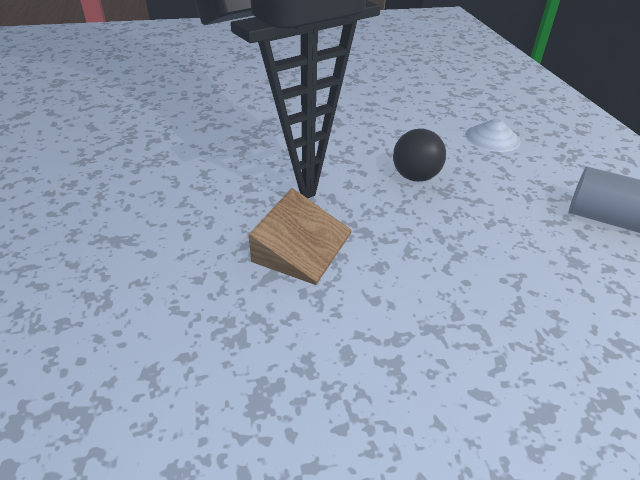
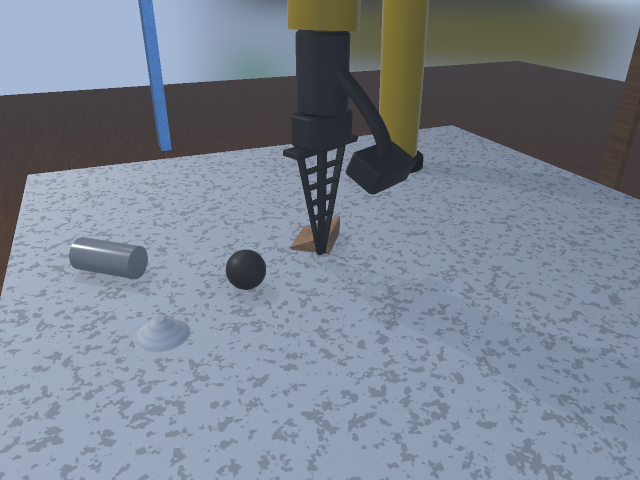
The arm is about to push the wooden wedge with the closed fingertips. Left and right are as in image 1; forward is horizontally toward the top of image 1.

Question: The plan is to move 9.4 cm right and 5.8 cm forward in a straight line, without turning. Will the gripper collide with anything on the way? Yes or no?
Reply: Yes
